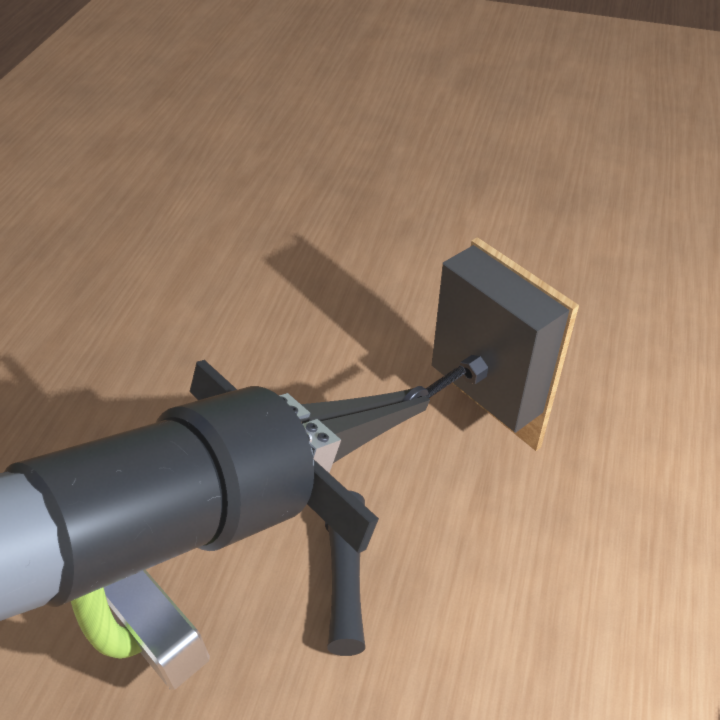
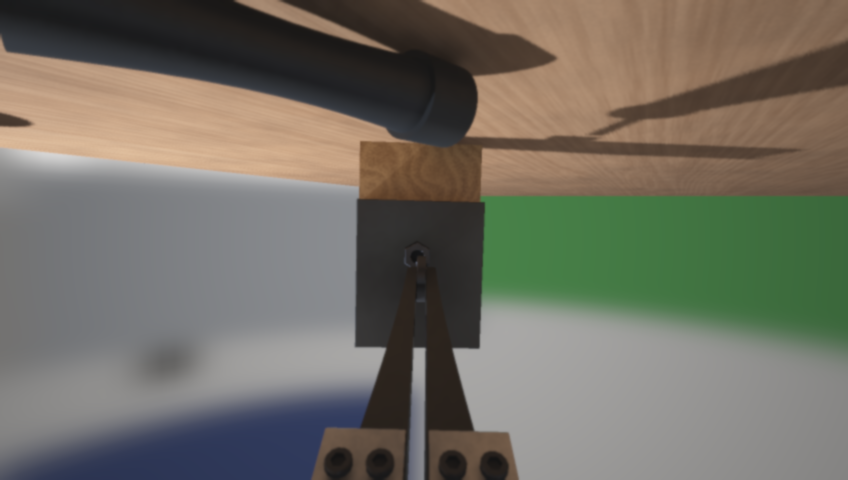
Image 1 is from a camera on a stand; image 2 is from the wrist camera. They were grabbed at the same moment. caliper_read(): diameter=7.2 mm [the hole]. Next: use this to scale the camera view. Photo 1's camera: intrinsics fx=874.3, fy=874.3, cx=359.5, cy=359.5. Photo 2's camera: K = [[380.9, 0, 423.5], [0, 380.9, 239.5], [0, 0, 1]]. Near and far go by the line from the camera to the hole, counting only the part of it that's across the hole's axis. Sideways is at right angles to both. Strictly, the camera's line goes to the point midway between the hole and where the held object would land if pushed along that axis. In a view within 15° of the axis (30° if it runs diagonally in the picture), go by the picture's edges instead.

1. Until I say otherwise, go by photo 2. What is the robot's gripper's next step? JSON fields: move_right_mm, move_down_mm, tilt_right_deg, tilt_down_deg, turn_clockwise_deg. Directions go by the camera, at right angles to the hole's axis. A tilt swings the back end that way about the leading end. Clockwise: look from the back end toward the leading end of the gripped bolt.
{"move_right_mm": -2.2, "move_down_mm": -3.1, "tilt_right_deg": 2, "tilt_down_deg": -2, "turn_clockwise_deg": 0}
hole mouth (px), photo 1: x=467, y=373
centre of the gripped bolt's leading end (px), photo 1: x=461, y=369
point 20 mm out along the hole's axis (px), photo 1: x=442, y=389
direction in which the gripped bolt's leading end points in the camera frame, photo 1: [0.73, -0.45, 0.51]
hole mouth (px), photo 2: x=417, y=256
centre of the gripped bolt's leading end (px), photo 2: x=421, y=263
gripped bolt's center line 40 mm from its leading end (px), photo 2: x=421, y=279
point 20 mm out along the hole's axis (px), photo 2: x=418, y=261
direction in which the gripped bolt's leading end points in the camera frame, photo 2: [0.00, -0.11, 0.99]
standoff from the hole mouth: 3 mm
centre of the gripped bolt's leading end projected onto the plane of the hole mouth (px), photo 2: x=421, y=262
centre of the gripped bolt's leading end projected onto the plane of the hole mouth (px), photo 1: x=465, y=367

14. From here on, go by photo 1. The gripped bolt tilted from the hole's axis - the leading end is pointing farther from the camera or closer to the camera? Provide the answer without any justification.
farther
